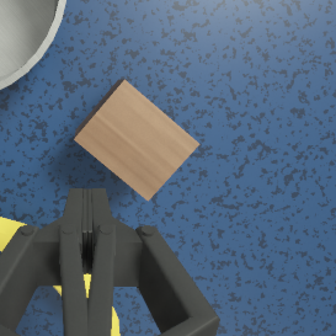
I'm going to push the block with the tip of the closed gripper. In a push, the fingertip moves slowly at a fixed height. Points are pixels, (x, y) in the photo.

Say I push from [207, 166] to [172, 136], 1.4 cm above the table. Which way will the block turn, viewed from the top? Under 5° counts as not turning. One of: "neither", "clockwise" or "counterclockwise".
counterclockwise
